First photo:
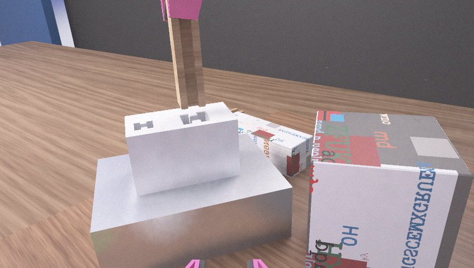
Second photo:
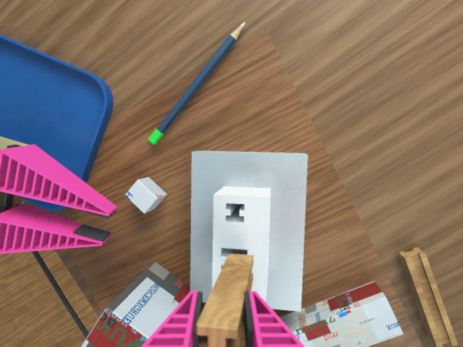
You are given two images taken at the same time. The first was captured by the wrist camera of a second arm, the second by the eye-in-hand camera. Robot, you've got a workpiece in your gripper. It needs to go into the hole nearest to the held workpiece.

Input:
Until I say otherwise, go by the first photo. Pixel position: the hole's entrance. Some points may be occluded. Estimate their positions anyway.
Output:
(194, 117)
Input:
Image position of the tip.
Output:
(191, 104)
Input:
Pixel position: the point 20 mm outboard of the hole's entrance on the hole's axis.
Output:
(192, 89)
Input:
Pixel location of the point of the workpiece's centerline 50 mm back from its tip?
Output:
(183, 28)
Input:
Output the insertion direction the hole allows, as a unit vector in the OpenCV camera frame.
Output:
[0.04, 0.91, 0.41]
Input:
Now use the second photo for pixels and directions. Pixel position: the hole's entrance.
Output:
(233, 262)
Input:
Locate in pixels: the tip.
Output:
(240, 266)
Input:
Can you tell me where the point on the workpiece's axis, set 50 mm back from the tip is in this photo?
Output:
(229, 304)
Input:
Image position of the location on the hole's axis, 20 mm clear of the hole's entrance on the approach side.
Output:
(229, 274)
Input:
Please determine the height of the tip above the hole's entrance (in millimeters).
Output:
7.5 mm
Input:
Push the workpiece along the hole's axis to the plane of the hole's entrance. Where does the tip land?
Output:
(242, 262)
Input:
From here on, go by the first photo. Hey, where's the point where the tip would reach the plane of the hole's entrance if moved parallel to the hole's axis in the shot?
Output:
(192, 114)
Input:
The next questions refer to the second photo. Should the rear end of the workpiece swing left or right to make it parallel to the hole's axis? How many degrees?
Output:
0°
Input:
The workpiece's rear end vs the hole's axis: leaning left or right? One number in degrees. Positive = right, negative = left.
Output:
0
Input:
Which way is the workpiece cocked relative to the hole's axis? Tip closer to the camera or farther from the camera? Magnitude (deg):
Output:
0°
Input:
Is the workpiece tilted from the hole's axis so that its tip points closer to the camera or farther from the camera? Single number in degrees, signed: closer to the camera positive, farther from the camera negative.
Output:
0
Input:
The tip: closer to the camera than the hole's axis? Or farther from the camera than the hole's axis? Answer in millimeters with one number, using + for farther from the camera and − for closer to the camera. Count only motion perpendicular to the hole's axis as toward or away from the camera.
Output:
-2.1
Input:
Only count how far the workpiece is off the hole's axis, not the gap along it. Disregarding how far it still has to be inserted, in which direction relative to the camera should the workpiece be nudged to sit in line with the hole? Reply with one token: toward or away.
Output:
away
